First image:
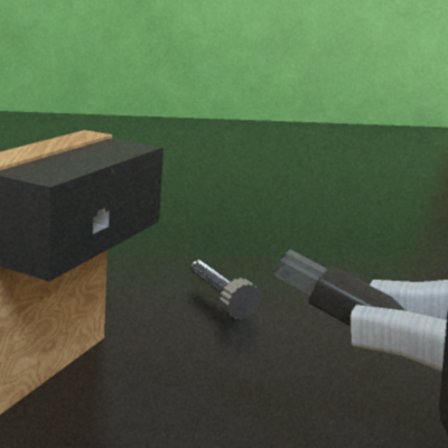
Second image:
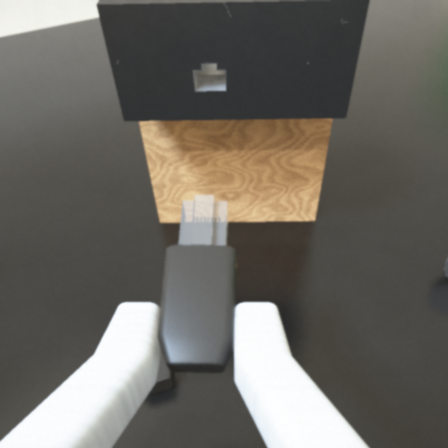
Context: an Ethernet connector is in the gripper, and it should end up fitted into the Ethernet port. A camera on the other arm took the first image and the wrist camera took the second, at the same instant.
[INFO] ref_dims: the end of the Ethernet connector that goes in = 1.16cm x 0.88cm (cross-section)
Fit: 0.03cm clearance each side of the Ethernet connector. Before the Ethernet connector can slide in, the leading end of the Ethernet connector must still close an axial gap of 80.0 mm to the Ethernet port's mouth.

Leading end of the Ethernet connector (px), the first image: (282, 263)
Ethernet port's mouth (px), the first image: (101, 222)
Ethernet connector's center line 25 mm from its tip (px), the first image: (345, 297)
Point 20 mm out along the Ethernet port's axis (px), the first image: (140, 232)
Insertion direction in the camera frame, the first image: [-0.83, -0.18, 0.53]
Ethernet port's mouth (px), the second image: (210, 80)
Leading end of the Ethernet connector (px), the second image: (205, 208)
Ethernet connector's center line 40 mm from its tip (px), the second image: (196, 350)
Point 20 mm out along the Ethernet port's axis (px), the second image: (207, 105)
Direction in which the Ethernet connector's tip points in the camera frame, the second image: [0.02, -0.93, 0.35]
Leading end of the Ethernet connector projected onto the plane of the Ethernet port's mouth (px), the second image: (215, 79)
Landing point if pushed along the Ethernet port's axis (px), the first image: (103, 220)
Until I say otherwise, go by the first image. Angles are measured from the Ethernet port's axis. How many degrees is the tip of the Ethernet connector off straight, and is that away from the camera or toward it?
5°, toward the camera
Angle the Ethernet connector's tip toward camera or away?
away
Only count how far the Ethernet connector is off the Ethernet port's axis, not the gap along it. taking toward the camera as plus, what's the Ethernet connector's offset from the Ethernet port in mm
-1.8 mm
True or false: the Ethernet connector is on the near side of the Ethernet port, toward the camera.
False
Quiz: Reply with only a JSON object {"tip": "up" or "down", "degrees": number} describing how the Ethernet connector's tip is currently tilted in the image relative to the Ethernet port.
{"tip": "up", "degrees": 15}
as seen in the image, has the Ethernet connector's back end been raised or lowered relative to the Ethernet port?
it's been lowered.
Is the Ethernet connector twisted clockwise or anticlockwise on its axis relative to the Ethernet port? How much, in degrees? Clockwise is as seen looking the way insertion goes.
Clockwise, 1°
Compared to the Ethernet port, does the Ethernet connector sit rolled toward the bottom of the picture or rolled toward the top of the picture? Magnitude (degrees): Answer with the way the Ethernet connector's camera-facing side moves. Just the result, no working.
Up, 1°
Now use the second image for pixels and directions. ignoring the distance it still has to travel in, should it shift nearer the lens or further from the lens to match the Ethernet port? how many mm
further from the lens, 0.8 mm
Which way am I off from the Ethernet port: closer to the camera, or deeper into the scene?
Closer to the camera.
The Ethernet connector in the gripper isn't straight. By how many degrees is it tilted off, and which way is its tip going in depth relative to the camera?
16°, tip toward the camera
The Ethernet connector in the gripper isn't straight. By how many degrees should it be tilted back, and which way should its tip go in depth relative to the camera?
16°, tip away from the camera
